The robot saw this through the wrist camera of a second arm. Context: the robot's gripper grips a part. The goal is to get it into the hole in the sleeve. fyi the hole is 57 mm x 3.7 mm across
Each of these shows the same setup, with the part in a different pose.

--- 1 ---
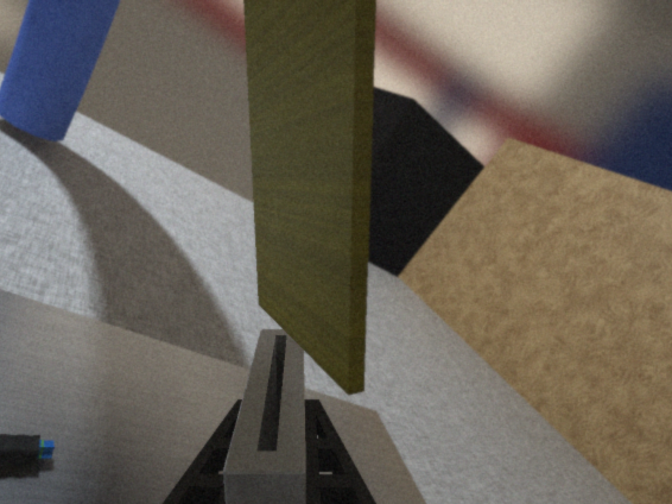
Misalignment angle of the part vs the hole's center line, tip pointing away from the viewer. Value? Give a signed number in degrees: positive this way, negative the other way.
+1

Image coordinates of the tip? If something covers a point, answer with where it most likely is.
(297, 337)

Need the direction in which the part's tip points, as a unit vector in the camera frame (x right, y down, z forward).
[0.02, 0.96, 0.27]

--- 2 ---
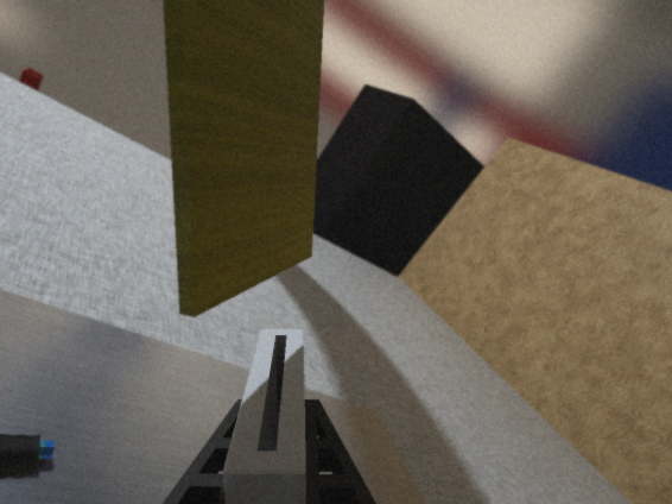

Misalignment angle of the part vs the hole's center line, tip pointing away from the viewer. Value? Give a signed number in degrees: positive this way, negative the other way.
+2

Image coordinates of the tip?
(262, 278)

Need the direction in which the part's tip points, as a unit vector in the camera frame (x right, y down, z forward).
[-0.04, 0.96, 0.29]

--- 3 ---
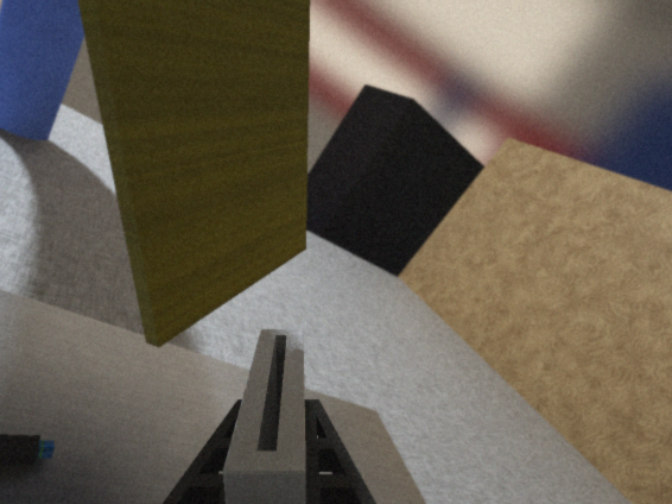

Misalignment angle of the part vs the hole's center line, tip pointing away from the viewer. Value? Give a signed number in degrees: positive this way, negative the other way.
+11

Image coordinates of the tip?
(244, 286)

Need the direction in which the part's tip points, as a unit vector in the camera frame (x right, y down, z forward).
[0.00, 0.90, 0.44]

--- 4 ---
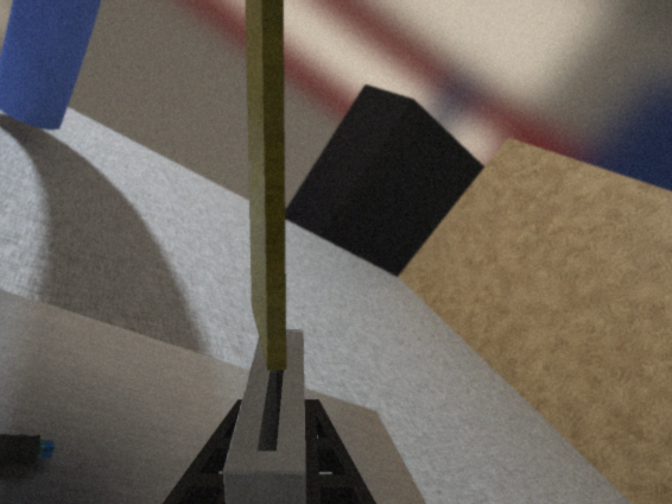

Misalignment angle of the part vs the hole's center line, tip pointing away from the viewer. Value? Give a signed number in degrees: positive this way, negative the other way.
-7

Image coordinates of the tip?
(264, 329)

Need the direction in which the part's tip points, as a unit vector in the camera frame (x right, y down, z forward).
[0.01, 0.99, 0.14]

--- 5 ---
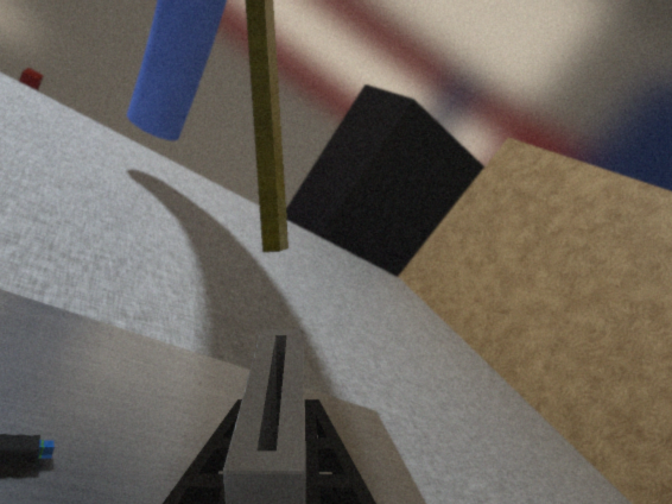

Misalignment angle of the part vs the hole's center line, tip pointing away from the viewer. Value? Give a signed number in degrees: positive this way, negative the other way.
-9

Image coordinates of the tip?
(279, 250)

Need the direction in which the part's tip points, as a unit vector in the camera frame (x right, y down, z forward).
[0.06, 0.99, 0.10]

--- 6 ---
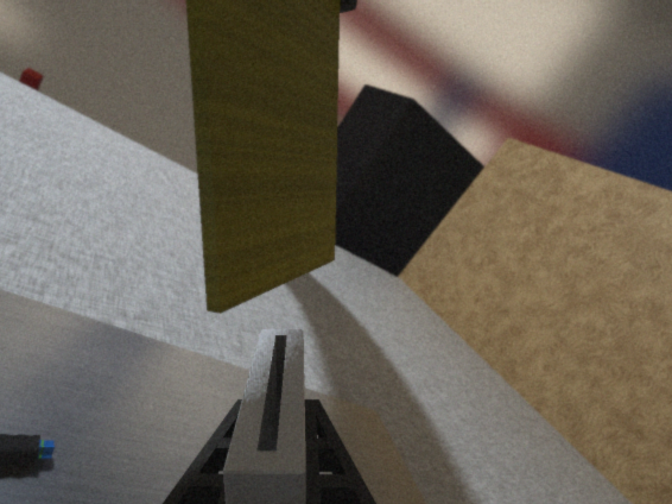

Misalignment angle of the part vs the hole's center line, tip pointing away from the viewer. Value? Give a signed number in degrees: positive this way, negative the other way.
0

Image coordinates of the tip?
(285, 280)

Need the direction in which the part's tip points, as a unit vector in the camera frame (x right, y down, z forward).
[0.01, 0.97, 0.26]

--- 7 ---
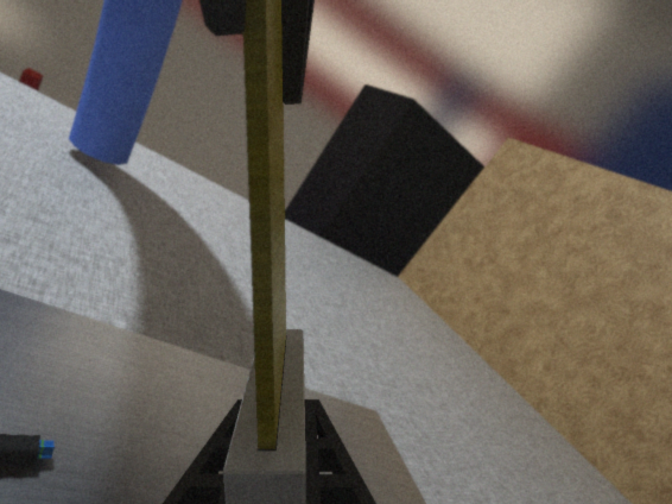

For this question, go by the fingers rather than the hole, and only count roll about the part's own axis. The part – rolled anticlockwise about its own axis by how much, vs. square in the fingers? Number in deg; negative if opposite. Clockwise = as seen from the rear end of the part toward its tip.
+8

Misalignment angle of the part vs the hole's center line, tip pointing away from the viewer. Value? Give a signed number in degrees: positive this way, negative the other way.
0

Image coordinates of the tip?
(275, 376)

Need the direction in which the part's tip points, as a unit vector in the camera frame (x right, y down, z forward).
[0.01, 0.97, 0.26]
